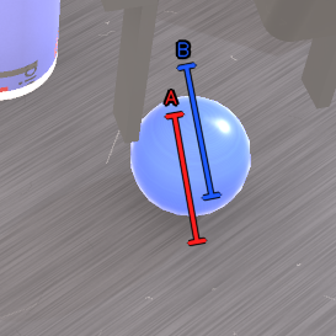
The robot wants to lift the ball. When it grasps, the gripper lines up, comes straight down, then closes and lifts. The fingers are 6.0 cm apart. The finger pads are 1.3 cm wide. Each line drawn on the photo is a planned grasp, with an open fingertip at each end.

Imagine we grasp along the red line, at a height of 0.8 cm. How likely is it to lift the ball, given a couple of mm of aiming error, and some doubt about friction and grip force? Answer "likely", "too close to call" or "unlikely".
likely
